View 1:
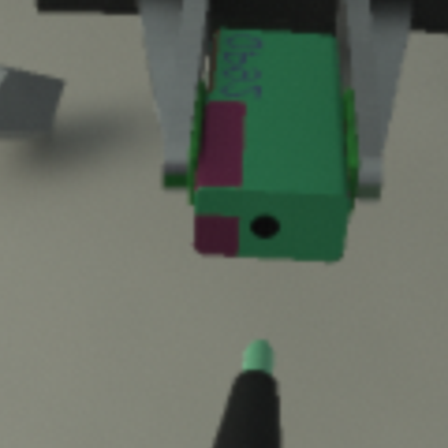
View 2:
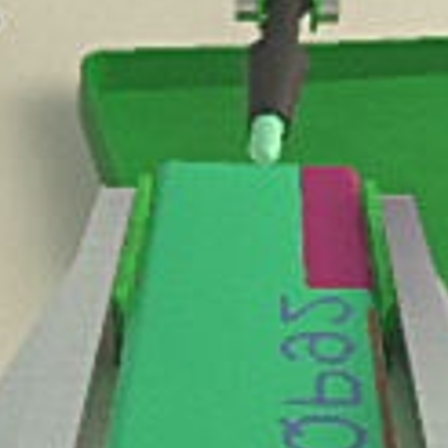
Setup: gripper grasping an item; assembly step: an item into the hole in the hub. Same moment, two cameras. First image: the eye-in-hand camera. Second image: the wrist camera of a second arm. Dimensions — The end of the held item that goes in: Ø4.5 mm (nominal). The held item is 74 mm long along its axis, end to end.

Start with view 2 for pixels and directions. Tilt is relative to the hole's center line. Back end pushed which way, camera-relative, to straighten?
Away from the camera.
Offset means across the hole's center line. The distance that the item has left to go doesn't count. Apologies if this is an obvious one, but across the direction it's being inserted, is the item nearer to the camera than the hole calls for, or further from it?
further
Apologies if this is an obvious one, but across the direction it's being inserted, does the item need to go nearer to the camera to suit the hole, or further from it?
nearer
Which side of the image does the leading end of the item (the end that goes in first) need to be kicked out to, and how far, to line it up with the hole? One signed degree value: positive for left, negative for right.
-4°
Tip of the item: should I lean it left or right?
Right.
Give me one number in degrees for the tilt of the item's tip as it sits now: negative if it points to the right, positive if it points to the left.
+4°
